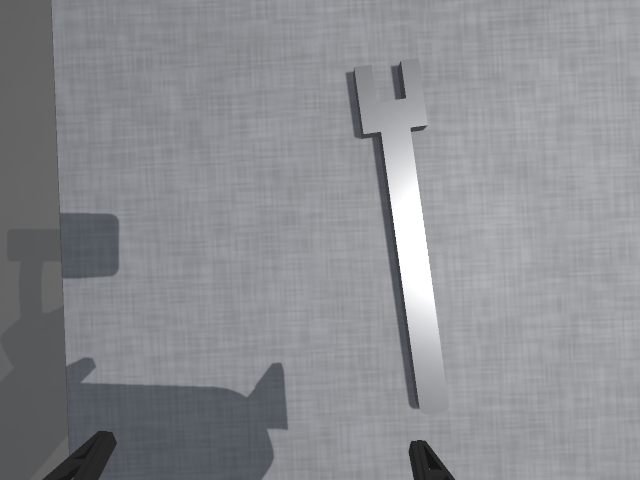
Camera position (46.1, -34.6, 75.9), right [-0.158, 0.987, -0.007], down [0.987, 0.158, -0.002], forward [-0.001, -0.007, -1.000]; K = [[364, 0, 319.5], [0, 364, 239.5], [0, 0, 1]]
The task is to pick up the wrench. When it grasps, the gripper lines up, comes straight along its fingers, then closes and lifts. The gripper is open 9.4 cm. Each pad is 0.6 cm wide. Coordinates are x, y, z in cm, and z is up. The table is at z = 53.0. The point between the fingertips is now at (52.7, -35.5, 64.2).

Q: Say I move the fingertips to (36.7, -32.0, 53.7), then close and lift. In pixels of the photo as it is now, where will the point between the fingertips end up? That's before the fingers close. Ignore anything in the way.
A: (389, 95)

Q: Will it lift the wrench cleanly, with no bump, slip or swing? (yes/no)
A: no

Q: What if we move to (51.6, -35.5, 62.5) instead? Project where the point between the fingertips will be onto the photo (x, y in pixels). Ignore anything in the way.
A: (274, 384)

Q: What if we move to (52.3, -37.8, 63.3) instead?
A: (204, 404)

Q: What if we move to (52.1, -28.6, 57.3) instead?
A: (421, 376)
